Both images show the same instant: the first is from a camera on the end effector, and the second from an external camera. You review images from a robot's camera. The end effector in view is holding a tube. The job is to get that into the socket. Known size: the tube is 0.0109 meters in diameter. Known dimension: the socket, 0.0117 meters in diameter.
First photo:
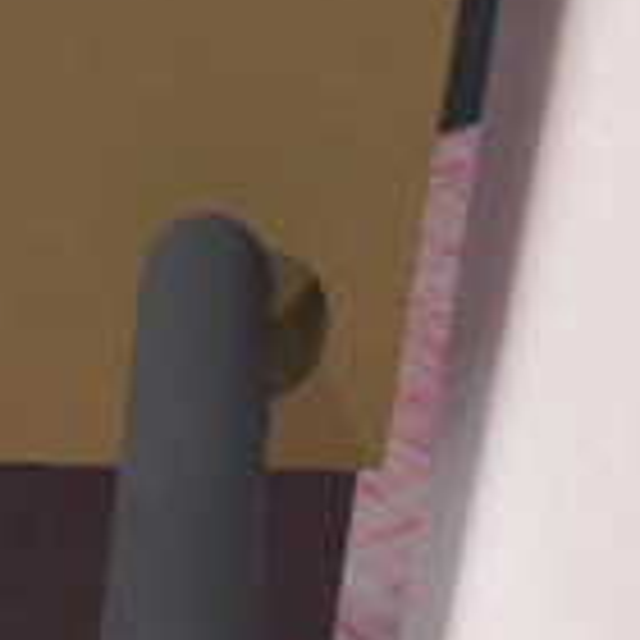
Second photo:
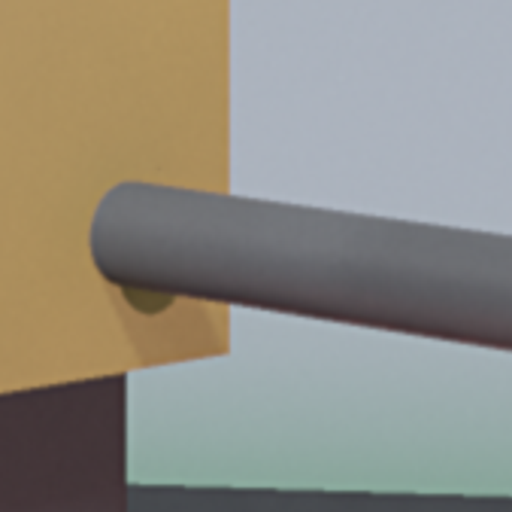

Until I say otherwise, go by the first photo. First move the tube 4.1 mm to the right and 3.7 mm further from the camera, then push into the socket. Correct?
Not yet. Tilt the tube's back end 4° to the right, pivoting on its tip. Then make that move, and push it straight in.
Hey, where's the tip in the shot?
(206, 289)
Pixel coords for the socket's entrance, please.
(258, 328)
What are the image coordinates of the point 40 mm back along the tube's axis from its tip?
(184, 596)
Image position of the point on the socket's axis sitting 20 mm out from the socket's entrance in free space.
(269, 465)
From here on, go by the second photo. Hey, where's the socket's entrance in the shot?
(153, 258)
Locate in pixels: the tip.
(127, 233)
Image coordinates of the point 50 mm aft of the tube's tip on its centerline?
(502, 292)
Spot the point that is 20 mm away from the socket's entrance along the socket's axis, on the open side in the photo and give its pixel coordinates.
(303, 276)
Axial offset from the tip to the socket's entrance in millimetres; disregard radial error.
0.5 mm
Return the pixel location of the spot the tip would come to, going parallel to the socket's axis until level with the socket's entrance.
(123, 233)
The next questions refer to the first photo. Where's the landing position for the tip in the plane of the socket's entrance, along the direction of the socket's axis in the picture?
(205, 286)
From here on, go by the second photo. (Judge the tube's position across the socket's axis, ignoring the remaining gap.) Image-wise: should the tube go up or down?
Down
